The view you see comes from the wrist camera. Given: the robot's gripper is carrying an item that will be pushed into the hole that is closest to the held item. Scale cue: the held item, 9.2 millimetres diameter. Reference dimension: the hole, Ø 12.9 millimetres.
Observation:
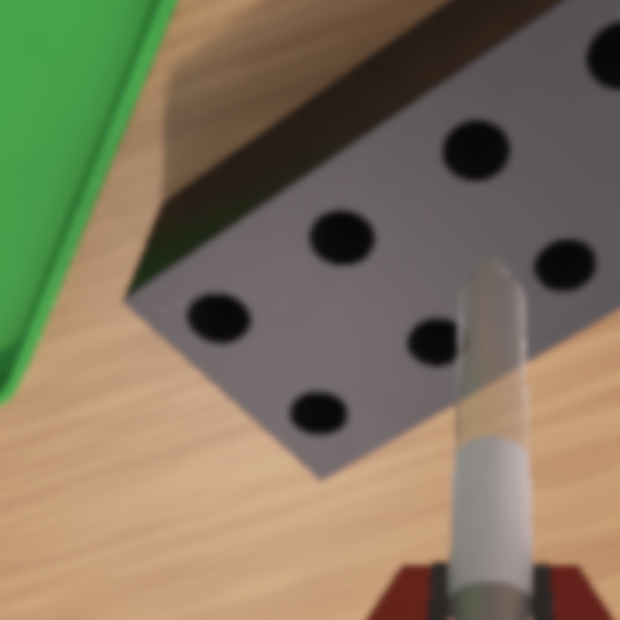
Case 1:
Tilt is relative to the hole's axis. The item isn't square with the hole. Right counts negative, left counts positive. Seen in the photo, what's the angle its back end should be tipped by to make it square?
-5°
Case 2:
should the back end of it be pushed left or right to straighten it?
right
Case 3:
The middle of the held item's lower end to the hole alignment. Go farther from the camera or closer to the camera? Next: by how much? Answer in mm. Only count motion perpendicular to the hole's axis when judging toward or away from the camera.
closer, 0.8 mm
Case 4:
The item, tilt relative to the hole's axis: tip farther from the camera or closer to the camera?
closer
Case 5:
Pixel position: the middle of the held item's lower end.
x=491, y=263
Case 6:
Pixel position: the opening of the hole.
x=476, y=151
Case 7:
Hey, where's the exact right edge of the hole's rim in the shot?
x=510, y=146
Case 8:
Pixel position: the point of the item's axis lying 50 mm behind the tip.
x=490, y=520
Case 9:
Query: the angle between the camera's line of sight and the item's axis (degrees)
36°
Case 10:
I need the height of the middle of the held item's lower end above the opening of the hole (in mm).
36.9 mm
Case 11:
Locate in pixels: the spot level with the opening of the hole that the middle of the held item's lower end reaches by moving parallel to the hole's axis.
x=476, y=155
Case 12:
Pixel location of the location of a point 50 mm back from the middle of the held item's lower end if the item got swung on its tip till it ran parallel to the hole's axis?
x=525, y=499
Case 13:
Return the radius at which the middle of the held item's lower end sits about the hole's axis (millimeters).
0.8 mm
